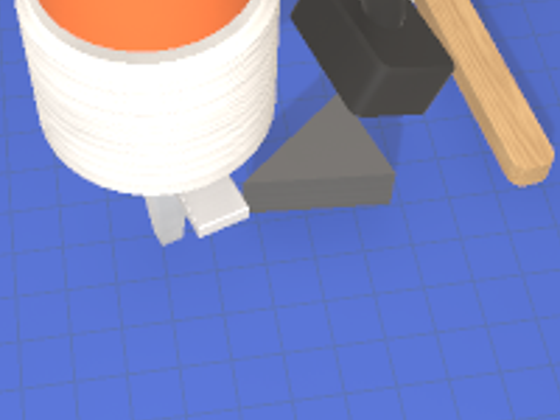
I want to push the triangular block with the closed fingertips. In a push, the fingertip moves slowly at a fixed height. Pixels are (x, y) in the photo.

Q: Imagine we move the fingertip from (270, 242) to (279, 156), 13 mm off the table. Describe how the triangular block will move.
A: It slides, and turns clockwise by about 40° (seen from above).
